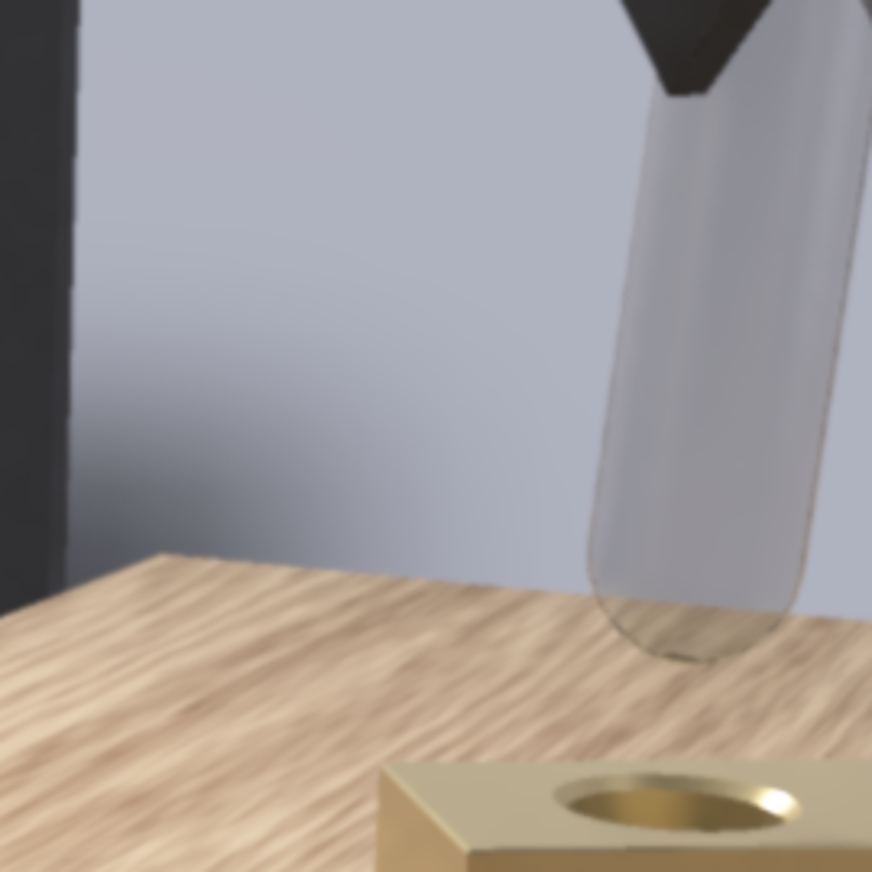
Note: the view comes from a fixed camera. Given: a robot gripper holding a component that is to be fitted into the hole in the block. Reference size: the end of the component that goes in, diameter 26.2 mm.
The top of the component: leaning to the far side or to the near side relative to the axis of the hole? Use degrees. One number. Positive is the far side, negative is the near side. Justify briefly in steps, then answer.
If it were straight, the component would be seen about 79° from end-on
It's seen about 78° from end-on
Its top leans 79 - 78 = 1° to the near side, so its tip points to the far side
Answer: -1
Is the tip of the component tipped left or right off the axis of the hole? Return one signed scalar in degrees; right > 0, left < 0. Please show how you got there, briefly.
Tip at [680, 659]
50 mm back along its center line: [740, 252]
If it were straight, that would be at [703, 248]
The difference has a component of 37.0 px right
At about 8.53 px/mm, that's 37.0 / 8.53 = 4.3 mm
Its top leans asin(4.3 / 50) = 5° that way, so its tip points left
Answer: -5
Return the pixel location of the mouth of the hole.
[676, 802]
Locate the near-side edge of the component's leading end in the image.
[679, 663]
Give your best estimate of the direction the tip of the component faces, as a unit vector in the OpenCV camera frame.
[-0.11, 0.97, 0.22]
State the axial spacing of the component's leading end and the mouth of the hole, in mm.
17.4
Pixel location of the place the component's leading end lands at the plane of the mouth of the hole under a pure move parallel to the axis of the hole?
[672, 798]
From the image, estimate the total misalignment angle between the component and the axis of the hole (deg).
5
